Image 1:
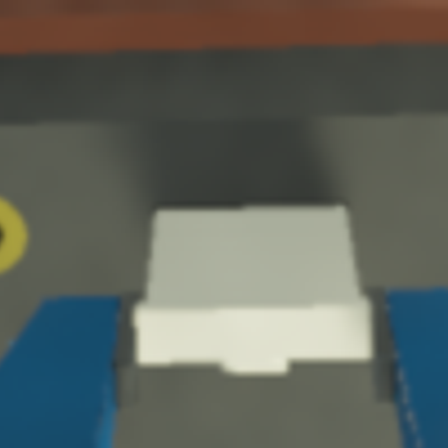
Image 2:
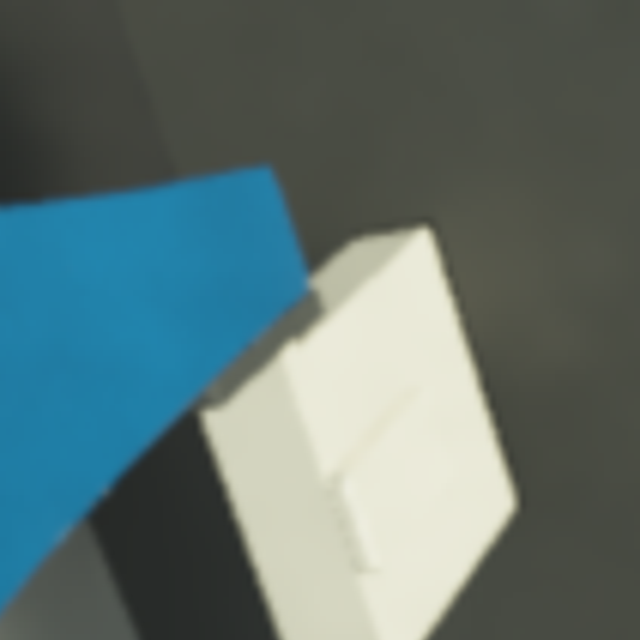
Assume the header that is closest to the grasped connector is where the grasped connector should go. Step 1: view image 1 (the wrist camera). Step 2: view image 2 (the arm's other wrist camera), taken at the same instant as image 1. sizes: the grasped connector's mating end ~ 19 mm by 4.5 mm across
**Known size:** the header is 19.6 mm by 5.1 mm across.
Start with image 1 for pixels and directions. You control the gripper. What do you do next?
It's lined up and straight, so slide it straight in.
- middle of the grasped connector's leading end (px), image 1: (251, 228)
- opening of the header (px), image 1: (251, 228)
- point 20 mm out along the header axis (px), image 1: (253, 313)
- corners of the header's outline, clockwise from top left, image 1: (153, 207), (347, 202), (347, 248), (155, 253)
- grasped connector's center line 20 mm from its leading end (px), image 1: (253, 313)
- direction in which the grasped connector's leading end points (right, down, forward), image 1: [0.01, -0.43, 0.90]
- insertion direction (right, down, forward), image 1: [0.01, -0.43, 0.90]
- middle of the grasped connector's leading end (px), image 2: (437, 373)
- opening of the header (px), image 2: (438, 373)
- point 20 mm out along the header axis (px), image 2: (325, 502)
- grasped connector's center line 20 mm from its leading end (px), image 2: (324, 503)
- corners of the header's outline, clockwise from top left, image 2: (351, 235), (432, 220), (521, 505), (444, 518)
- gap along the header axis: 0 mm
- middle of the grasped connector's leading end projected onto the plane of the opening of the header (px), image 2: (438, 373)
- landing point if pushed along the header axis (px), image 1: (251, 228)
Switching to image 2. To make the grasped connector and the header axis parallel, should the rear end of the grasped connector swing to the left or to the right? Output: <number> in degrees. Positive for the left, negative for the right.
0
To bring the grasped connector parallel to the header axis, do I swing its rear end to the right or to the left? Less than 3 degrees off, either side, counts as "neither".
neither
